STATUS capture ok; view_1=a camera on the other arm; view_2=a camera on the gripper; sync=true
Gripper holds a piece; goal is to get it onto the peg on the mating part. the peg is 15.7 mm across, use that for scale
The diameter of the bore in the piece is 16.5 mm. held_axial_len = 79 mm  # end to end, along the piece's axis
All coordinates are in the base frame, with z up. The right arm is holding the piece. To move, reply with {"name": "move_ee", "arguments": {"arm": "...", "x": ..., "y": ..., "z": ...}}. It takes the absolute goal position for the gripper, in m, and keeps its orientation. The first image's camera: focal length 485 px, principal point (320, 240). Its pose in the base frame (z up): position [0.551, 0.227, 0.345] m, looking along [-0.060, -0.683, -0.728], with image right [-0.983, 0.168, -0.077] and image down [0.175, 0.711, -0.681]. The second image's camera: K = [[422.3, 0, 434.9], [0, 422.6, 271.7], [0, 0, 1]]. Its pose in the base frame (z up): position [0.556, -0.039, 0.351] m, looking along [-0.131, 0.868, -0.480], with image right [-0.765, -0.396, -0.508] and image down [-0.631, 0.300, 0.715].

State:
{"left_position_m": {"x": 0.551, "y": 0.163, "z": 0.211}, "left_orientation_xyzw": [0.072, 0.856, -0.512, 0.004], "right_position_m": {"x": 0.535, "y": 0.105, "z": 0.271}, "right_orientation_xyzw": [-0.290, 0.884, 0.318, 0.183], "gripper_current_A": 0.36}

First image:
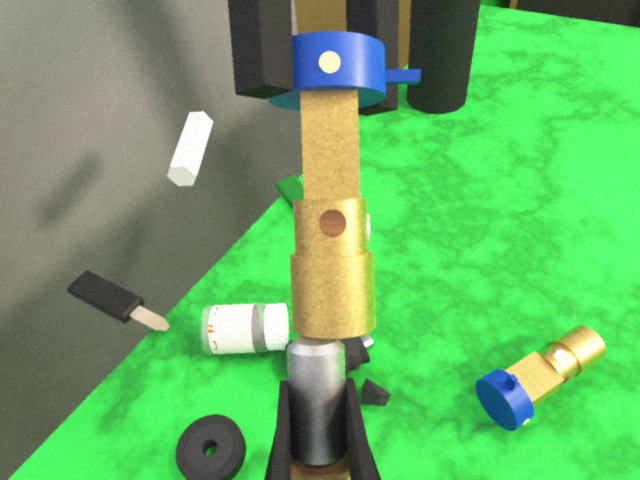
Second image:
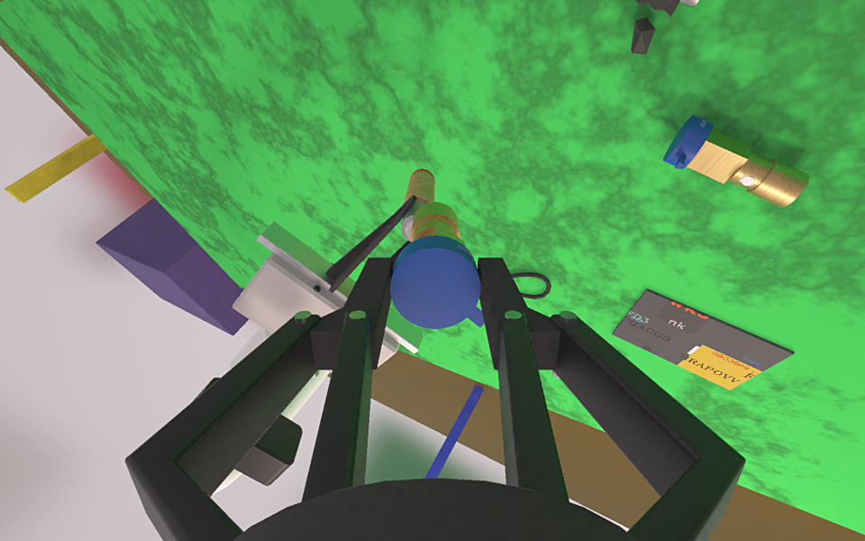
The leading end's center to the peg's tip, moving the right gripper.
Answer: {"name": "move_ee", "arguments": {"arm": "right", "x": 0.541, "y": 0.112, "z": 0.278}}
